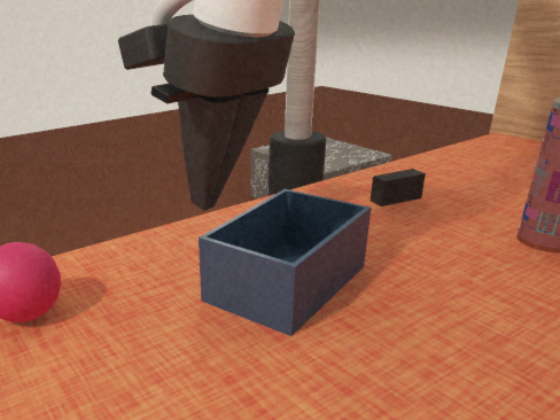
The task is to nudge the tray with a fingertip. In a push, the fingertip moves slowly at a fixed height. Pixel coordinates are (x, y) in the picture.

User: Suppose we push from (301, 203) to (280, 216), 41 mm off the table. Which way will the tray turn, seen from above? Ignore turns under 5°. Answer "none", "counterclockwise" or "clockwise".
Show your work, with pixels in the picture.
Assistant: In the picture, it goes mostly left.
The center of mass is at (287, 260). Projected to the push's height, it's at (288, 241).
The push's line passes above the center of mass.
Pushing left, above the center of mass, turns it counterclockwise.
Answer: counterclockwise
